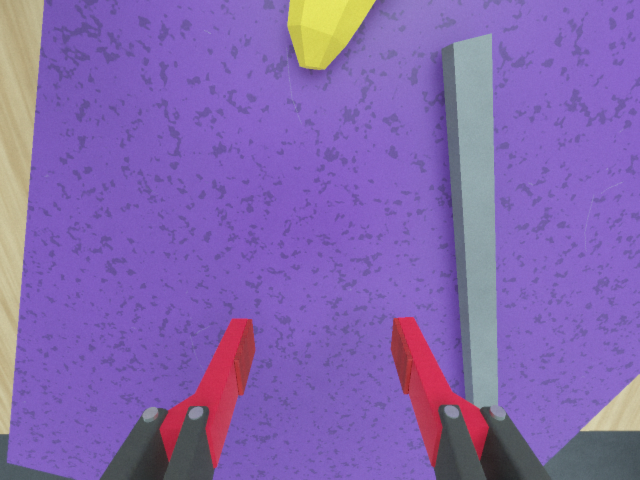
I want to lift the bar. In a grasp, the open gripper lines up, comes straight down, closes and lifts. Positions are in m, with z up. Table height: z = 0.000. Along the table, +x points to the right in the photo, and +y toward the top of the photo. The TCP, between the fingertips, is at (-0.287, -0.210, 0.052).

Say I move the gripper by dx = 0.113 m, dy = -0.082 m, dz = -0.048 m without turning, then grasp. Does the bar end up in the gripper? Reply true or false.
true

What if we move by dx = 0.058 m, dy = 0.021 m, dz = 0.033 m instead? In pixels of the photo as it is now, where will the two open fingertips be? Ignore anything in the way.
(385, 347) and (567, 346)

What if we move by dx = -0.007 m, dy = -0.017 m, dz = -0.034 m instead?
(256, 320) and (367, 320)

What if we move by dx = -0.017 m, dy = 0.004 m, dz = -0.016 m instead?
(228, 309) and (354, 308)
